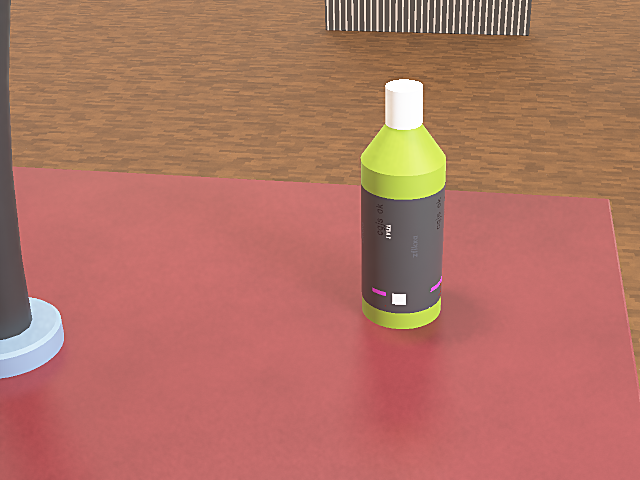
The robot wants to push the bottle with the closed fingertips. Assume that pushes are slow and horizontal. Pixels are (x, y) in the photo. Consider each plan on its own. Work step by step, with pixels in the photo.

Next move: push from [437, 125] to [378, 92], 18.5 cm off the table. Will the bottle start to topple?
Center of mass: [402, 223]
The push is 18.5 cm up, and the edge of the base is 3.3 cm past the center of mass.
Tipping takes table friction over about 0.2, and most tables have more.
Answer: Yes

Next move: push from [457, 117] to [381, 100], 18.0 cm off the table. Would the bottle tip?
Center of mass: [402, 223]
The push is 18.0 cm up, and the edge of the base is 3.3 cm past the center of mass.
Tipping takes table friction over about 0.2, and most tables have more.
Answer: Yes
